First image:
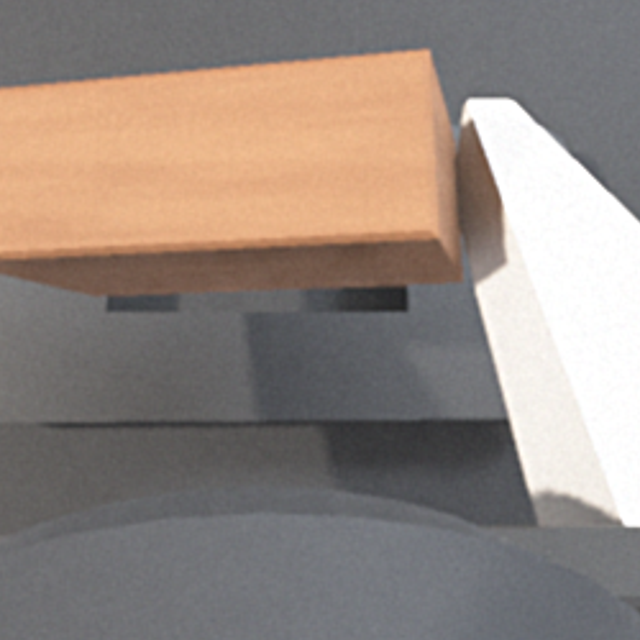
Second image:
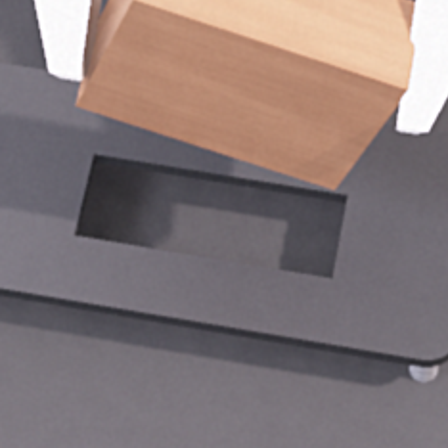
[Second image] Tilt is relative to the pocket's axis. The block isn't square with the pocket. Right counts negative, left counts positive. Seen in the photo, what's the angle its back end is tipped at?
-17°
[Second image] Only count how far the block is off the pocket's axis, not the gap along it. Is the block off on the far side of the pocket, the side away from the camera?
Yes
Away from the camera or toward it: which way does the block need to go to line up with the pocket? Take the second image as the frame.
toward
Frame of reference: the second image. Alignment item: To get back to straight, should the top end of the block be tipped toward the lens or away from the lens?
The top end should be tipped 2° away from the lens.
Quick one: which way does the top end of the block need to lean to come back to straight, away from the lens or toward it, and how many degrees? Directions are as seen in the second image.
Away from the lens, 2°
